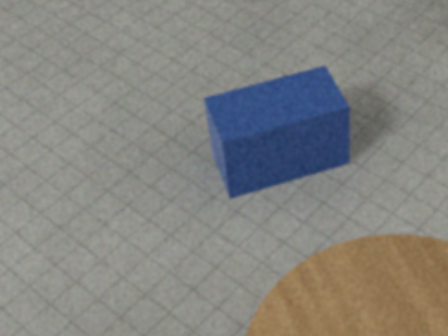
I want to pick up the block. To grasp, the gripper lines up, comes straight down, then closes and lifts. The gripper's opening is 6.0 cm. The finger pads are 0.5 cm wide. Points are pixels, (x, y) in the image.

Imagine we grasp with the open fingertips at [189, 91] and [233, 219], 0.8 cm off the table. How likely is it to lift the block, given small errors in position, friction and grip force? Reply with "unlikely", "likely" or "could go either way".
could go either way
